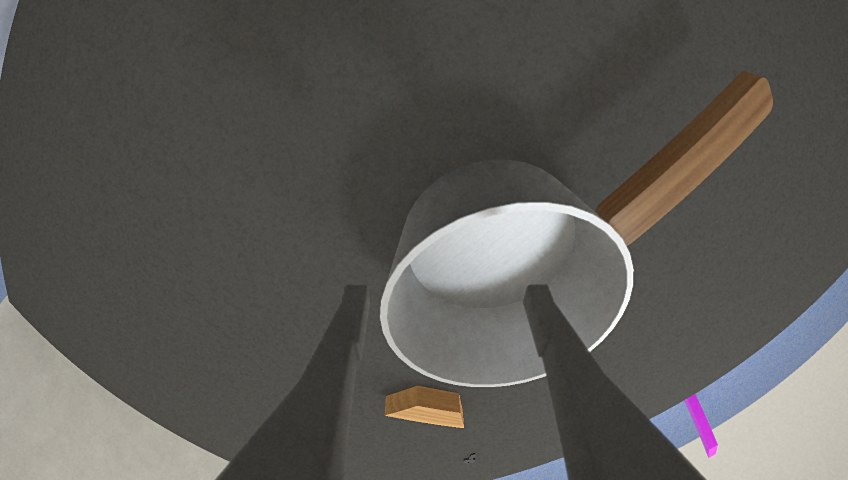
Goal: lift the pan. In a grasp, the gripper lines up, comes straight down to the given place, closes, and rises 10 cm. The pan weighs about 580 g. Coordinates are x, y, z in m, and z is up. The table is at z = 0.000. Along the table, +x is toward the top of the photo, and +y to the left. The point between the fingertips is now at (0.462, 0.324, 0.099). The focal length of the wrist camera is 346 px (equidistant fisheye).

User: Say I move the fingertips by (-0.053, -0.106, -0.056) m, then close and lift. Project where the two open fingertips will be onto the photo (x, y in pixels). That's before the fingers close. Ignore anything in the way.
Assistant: (567, 289) and (639, 285)

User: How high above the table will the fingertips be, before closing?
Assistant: 0.043 m

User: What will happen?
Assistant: It's held firmly, and lifts cleanly.

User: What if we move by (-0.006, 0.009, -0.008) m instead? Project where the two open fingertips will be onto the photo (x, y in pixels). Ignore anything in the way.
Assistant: (351, 290) and (495, 291)

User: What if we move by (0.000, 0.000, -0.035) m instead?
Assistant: (378, 237) and (505, 238)

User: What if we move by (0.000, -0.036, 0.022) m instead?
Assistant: (480, 343) and (633, 331)
